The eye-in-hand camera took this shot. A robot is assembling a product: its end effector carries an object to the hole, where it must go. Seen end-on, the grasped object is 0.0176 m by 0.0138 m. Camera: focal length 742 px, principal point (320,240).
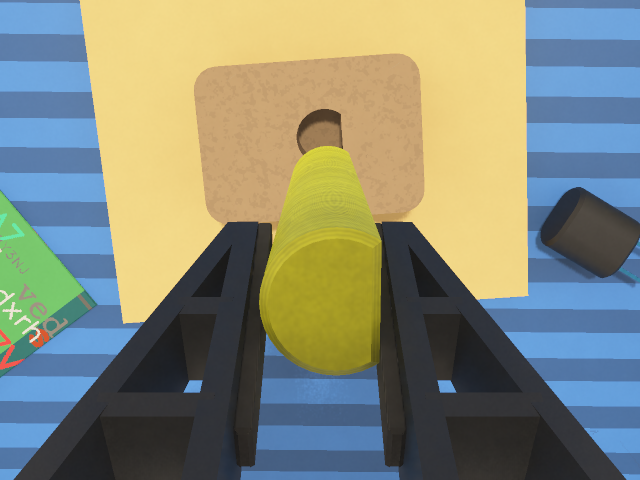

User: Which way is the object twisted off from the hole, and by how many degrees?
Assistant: Clockwise, 4.0°
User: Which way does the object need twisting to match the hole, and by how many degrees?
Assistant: Counterclockwise, 4.0°
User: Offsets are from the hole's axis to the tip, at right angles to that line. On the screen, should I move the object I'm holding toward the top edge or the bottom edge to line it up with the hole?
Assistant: top
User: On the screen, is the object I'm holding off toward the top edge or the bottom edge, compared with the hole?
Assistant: bottom
